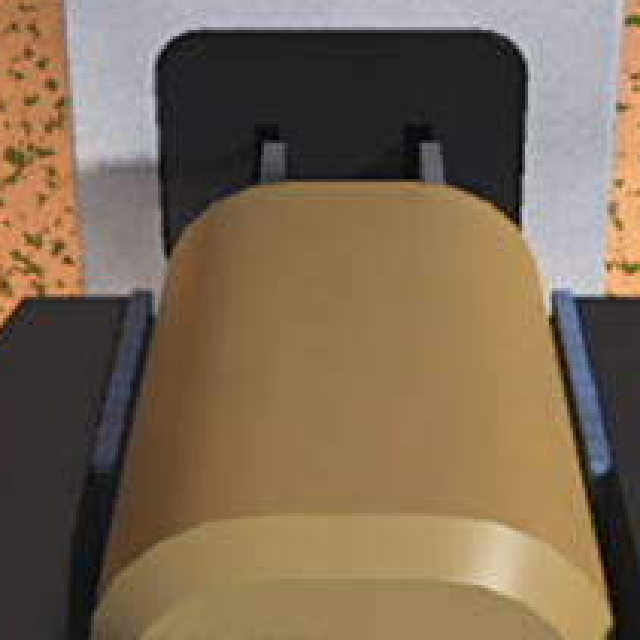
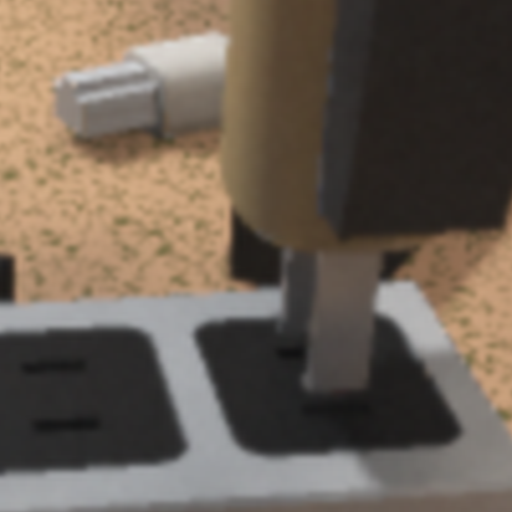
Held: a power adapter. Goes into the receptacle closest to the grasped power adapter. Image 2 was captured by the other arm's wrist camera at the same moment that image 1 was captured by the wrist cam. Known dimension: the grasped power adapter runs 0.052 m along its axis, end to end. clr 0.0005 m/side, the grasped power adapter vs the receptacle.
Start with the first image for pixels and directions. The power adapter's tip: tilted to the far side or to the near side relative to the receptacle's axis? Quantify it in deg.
0.0°

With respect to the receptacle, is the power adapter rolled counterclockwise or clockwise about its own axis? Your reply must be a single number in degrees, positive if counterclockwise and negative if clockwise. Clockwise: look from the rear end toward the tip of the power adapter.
0.0

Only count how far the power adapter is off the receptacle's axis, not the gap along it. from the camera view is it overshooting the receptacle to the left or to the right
to the right

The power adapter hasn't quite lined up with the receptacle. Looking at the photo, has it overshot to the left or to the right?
It has overshot to the right.
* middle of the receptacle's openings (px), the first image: (341, 163)
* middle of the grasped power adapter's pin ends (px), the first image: (351, 174)
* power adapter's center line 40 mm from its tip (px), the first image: (351, 548)
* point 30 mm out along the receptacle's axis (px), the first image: (337, 405)
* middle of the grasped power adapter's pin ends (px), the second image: (320, 360)
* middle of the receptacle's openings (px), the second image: (321, 379)
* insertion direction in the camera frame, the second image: [0.02, 0.82, 0.57]
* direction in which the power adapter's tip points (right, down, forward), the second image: [0.02, 0.82, 0.57]
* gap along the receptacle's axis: 1.8 mm
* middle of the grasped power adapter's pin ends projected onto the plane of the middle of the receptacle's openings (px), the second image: (319, 375)
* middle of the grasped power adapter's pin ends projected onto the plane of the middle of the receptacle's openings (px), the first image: (351, 163)

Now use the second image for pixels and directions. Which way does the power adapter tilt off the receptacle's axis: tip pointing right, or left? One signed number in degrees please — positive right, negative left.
0.0

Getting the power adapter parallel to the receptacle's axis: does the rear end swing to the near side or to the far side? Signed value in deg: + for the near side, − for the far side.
0.0
